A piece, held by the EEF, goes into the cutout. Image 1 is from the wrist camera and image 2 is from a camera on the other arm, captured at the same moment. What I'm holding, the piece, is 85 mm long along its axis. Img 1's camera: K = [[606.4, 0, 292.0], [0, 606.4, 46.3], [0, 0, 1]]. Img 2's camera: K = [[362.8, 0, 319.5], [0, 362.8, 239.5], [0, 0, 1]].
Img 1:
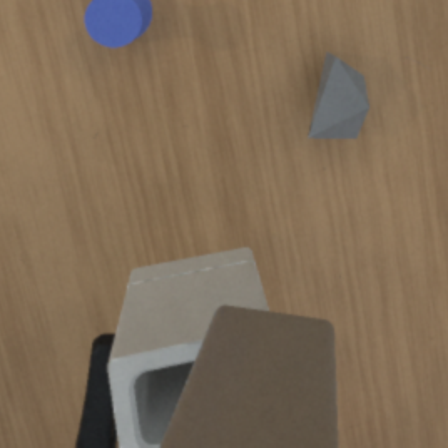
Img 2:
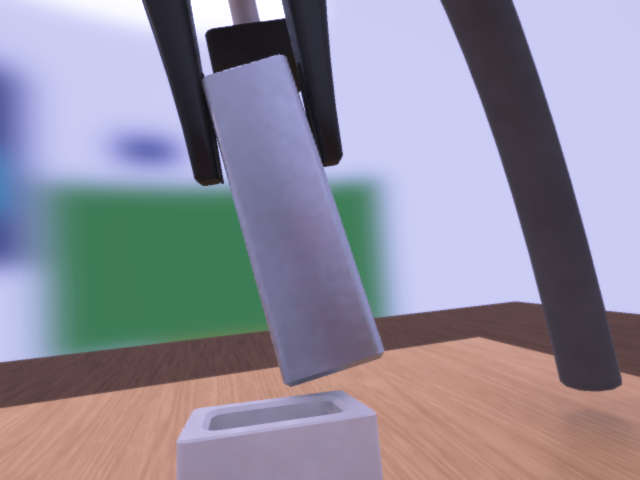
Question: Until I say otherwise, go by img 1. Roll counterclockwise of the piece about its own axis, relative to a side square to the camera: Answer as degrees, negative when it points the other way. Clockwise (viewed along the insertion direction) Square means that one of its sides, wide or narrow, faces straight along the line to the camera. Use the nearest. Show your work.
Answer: Across its tip, its midline runs from [217, 336] to [326, 352]
Square to the camera, that would run from [218, 333] to [325, 355]
So it's rolled about 3° counterclockwise
Answer: +3
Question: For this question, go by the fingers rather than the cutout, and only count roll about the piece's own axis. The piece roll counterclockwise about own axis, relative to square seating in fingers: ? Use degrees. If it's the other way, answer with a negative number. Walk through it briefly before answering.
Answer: Across its tip, its midline runs from [217, 336] to [326, 352]
Square in the fingers, that would run from [217, 344] to [326, 345]
So it's rolled about 8° clockwise
Answer: -8
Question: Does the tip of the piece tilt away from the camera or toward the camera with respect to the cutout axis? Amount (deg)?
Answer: 2 degrees away
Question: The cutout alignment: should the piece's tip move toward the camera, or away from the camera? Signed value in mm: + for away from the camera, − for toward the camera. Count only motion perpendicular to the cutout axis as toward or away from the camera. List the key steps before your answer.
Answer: Img 1: tip at [271, 344], cutout at [200, 399]
Img 2: tip at [335, 368], cutout at [276, 410]
Let g be the gap along the axis, d the offset away from img 1's camera, and s the offset to the right in img 1
s ≈ 16.1 mm
In img 1 it looks -8.3 mm out along the axis: 0.52 g + 0.85 d - 0.09 s = -8.3
In img 2 it looks 7.8 mm out along the axis: 0.98 g - 0.21 d + 0.02 s = 7.8
Solving: g = 5.2 mm, d = -11.3 mm
Answer: +11.3
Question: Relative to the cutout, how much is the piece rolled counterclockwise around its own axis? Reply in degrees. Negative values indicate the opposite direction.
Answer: -14
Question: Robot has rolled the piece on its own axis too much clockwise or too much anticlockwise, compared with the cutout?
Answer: clockwise
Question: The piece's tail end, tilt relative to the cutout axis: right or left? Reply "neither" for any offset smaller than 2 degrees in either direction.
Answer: left
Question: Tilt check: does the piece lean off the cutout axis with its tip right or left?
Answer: right
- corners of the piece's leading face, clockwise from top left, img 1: [221, 307], [329, 323], [322, 381], [214, 365]
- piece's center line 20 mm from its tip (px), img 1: [261, 401]
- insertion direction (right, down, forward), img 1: [-0.17, -0.02, 0.99]
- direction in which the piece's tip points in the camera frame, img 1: [0.05, -0.01, 1.00]
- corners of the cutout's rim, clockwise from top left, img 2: [212, 410], [328, 394], [348, 410], [205, 430]
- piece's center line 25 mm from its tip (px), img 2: [306, 272]
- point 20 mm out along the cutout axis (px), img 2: [271, 311]
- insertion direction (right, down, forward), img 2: [0.08, 0.97, -0.21]
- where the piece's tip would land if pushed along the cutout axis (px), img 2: [337, 391]
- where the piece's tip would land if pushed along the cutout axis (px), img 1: [268, 332]
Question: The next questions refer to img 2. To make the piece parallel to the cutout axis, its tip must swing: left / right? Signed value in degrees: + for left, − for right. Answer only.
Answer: +13
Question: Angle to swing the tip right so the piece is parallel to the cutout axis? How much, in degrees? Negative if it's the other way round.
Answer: -13
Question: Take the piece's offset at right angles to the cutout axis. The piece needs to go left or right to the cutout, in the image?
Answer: Left
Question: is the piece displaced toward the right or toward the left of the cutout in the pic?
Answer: toward the right
